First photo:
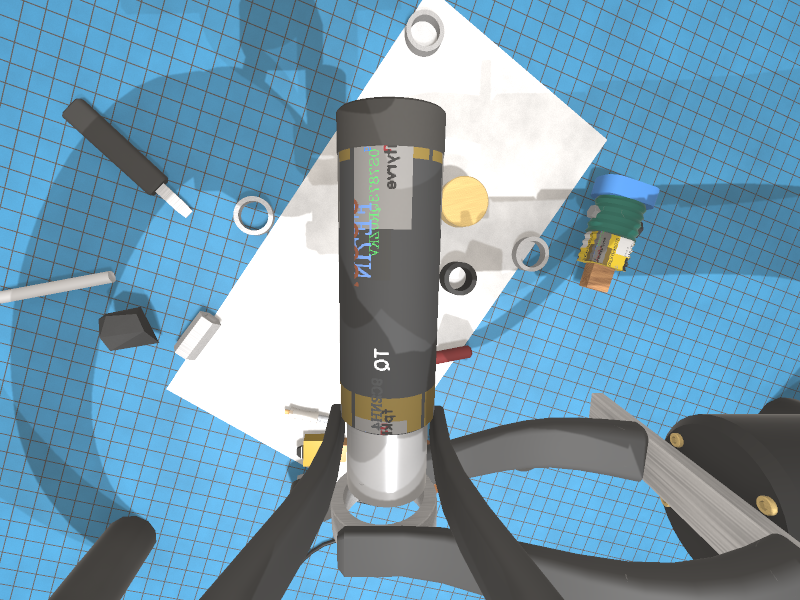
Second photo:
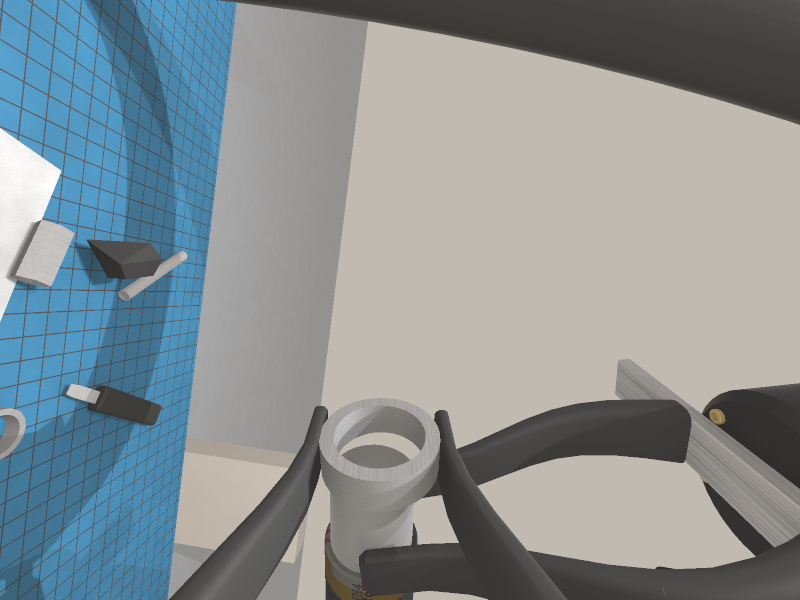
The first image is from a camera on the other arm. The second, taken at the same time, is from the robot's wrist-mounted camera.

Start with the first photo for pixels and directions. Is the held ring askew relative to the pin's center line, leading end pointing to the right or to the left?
left

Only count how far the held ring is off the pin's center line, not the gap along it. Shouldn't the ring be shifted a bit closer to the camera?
No

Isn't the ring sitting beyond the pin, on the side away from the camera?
No

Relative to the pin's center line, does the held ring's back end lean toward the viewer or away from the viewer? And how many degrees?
2.2° away

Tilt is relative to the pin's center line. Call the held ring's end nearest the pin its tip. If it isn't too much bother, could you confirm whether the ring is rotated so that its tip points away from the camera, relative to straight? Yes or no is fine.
No
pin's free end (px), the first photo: x=386, y=479
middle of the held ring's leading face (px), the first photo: x=383, y=492
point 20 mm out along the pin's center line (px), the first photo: x=385, y=532
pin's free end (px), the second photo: x=373, y=473
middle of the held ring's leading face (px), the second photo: x=380, y=462
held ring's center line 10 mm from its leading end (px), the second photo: x=379, y=434
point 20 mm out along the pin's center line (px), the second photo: x=375, y=416
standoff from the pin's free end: 3 mm
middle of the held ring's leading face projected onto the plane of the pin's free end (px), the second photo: x=379, y=471
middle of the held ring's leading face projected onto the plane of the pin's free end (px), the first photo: x=383, y=483
